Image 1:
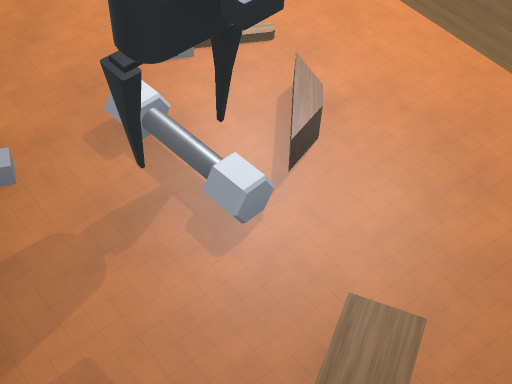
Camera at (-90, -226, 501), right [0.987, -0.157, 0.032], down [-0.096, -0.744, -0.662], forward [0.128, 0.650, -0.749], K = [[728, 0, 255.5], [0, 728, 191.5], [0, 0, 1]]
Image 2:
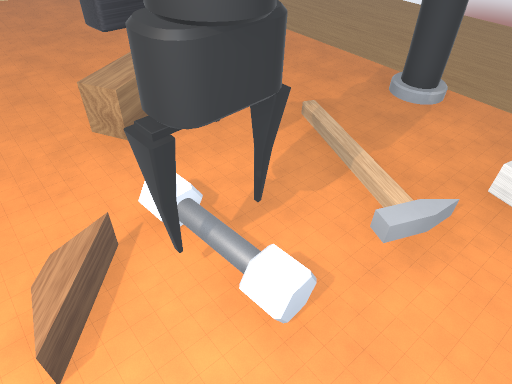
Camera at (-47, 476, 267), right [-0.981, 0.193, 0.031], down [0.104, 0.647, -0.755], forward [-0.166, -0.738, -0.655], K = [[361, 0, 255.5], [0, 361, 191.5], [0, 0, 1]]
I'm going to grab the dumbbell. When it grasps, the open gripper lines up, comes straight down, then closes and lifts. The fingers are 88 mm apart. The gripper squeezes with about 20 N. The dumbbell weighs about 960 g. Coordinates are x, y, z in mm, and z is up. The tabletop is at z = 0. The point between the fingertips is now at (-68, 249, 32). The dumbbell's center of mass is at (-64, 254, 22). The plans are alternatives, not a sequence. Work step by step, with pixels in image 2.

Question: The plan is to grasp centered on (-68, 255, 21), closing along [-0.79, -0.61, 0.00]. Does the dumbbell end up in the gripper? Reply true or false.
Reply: Open fingertips: (185, 265) and (254, 212)
Their height above the table: 21 mm
Way in: clear.
The fingers overlap it by 14 mm from their tips.
Width at the pads: 23 mm
Once gripped, the pads press on it head-on.
Weight: about 960 g
Center of mass: (218, 235), 3 mm horizontally from the middle of where it's gripped
The pads can hold that.
Answer: true

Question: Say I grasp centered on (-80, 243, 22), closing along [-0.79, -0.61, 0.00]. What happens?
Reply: Open fingertips: (198, 252) and (264, 201)
Their height above the table: 22 mm
Way in: clear.
The fingers overlap it by 13 mm from their tips.
Width at the pads: 23 mm
Once gripped, the pads press on it head-on.
Weight: about 960 g
Center of mass: (218, 235), 0 mm horizontally from the middle of where it's gripped
The pads can hold that.
Answer: It's held firmly, and lifts cleanly.

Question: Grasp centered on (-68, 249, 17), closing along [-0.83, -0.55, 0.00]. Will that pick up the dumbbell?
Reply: Open fingertips: (183, 260) and (255, 212)
Their height above the table: 17 mm
Way in: clear.
The fingers overlap it by 17 mm from their tips.
Width at the pads: 23 mm
Once gripped, the pads press on it head-on.
Weight: about 960 g
Center of mass: (218, 235), 3 mm horizontally from the middle of where it's gripped
The pads can hold that.
Answer: Yes.

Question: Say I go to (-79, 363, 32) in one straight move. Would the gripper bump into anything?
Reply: Path of the gripper's tip: (221, 223) to (258, 342)
Height above the table: 32 mm to 32 mm
After 61 mm, a finger hits the dumbbell at (278, 249).
Answer: Yes
